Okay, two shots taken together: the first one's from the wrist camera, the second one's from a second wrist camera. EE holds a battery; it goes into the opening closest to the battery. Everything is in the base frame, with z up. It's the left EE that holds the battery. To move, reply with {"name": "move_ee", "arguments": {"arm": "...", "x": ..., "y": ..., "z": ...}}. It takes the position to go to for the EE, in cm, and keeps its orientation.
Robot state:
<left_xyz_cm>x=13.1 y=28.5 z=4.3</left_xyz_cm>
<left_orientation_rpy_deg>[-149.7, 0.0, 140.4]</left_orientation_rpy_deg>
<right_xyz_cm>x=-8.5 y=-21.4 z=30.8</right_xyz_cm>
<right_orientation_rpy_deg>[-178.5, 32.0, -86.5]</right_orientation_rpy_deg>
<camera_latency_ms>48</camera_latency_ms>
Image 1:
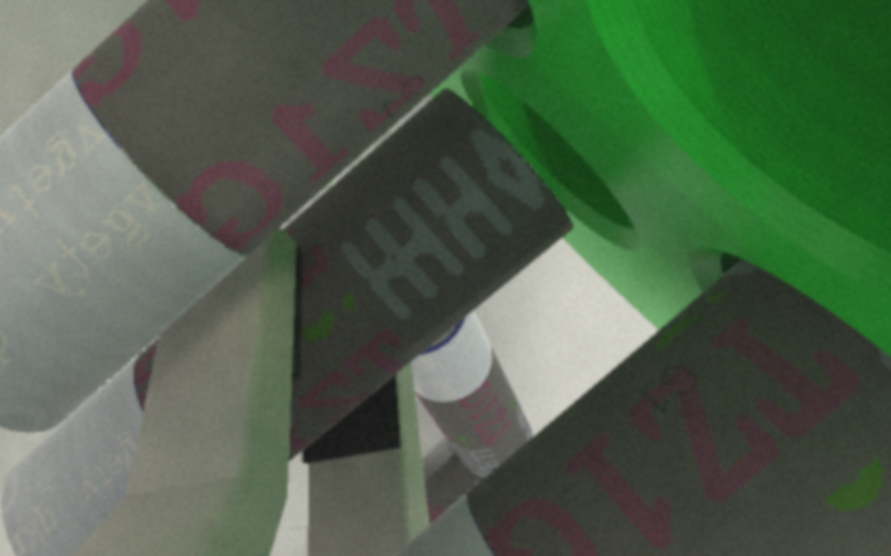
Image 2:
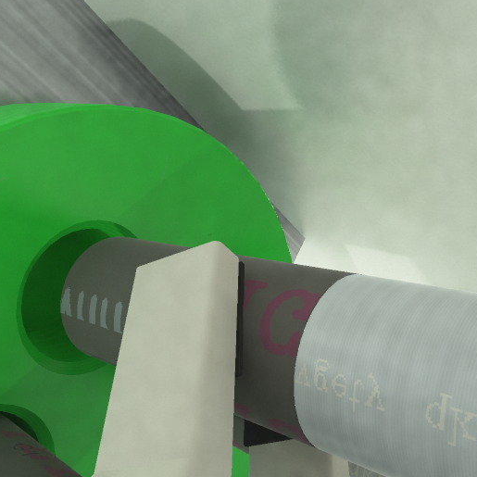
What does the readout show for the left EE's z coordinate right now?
4.3 cm
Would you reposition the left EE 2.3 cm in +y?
{"name": "move_ee", "arguments": {"arm": "left", "x": 13.1, "y": 30.8, "z": 4.3}}
